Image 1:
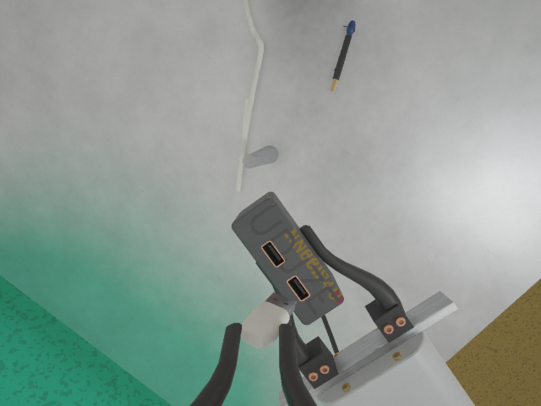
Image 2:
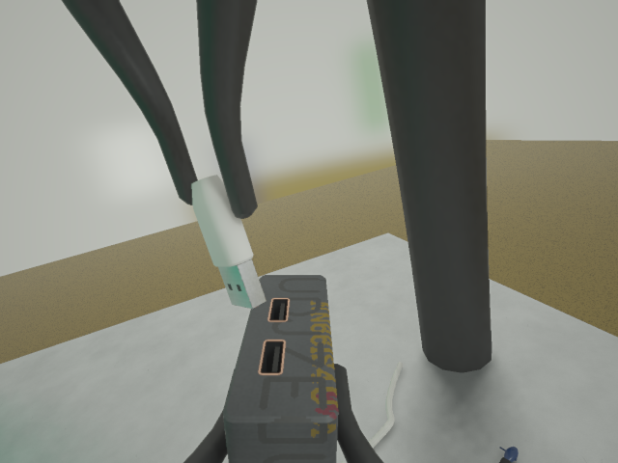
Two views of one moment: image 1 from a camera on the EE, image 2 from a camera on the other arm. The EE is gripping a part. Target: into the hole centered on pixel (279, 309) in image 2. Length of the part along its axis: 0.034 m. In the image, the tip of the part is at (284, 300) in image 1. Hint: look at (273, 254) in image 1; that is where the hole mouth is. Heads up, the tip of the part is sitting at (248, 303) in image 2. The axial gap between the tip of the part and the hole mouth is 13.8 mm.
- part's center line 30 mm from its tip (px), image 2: (210, 196)
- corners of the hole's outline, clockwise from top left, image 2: (273, 299), (288, 299), (285, 320), (269, 320)
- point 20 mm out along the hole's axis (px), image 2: (277, 253)
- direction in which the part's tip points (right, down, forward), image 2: [0.30, 0.94, 0.14]
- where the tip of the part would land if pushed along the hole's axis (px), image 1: (283, 288)

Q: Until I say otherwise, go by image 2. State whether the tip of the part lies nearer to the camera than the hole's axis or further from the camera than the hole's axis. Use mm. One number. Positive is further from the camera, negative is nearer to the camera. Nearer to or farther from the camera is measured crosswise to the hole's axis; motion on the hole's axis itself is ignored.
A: -16.9

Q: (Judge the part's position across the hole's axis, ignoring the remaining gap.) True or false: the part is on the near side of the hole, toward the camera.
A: True

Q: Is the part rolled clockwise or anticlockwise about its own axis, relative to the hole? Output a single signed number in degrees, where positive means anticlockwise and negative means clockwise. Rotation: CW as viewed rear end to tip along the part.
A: 41.6

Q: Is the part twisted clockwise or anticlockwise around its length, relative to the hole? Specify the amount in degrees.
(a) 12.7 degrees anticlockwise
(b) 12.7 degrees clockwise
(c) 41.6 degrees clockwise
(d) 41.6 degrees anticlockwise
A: d

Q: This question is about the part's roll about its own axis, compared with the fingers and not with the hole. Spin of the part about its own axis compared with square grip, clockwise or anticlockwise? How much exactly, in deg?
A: clockwise, 12.5 degrees
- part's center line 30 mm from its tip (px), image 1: (256, 333)

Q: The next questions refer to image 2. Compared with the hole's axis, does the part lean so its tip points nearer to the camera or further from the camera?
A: nearer

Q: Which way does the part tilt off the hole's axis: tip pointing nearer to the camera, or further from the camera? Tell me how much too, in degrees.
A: nearer, 14.9 degrees
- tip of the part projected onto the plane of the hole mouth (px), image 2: (251, 345)

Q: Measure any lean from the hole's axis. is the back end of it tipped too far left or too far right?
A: left

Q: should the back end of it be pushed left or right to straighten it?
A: right
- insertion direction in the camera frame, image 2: [0.00, 0.93, 0.36]
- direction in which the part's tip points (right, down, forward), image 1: [0.39, -0.14, 0.91]

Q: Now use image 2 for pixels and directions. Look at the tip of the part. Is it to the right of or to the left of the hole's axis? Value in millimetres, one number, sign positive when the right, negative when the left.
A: -8.8

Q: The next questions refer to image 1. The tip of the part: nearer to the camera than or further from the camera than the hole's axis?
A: further
